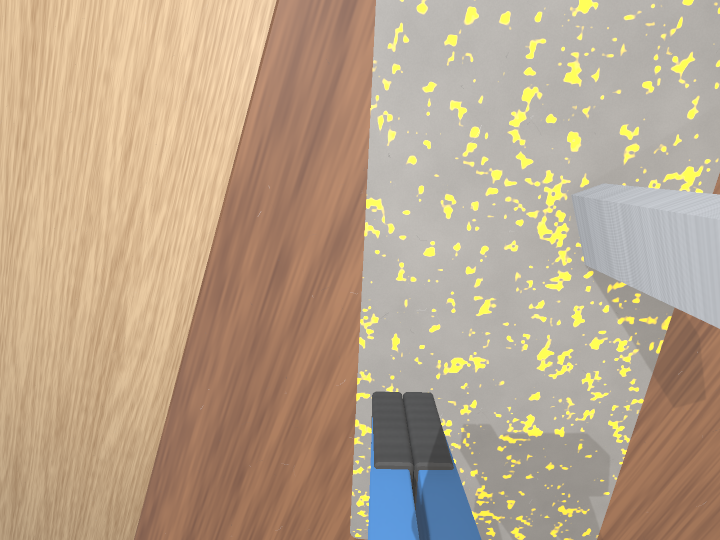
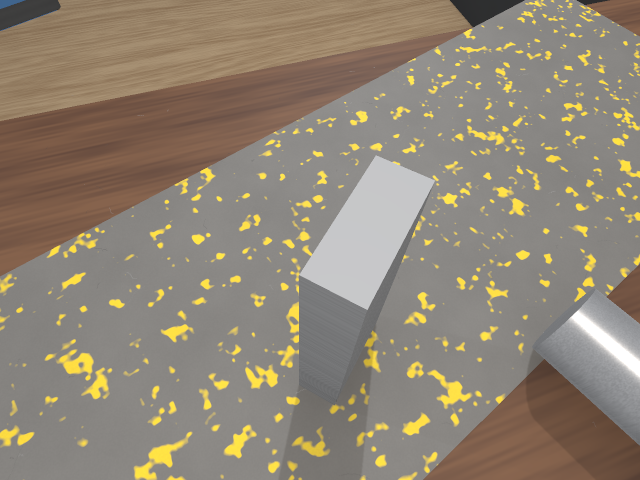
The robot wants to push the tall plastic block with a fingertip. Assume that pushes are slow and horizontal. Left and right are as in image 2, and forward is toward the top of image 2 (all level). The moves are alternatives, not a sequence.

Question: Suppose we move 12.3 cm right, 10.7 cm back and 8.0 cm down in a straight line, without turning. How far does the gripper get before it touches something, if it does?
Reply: About 11.9 cm

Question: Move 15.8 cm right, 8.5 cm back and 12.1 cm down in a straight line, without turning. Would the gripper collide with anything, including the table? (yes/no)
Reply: yes
